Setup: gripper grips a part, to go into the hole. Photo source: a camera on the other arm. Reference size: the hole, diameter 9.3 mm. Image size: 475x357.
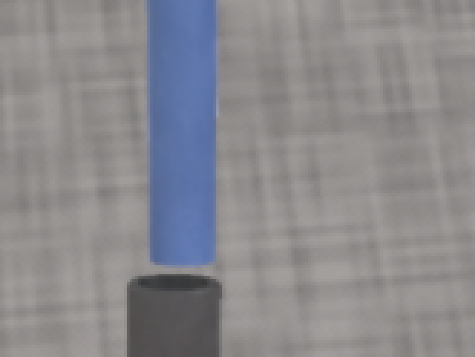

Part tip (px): (182, 260)
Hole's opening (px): (173, 281)
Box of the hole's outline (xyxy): [137, 275, 209, 289]
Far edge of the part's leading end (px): (182, 254)
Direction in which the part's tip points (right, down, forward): [0.00, 0.97, 0.25]
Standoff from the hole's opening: 3 mm
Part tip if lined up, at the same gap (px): (173, 255)
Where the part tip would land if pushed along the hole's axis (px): (182, 287)
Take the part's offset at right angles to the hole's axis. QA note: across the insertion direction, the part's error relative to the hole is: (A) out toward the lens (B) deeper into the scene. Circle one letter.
A
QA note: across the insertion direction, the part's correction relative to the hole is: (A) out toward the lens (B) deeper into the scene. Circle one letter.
B
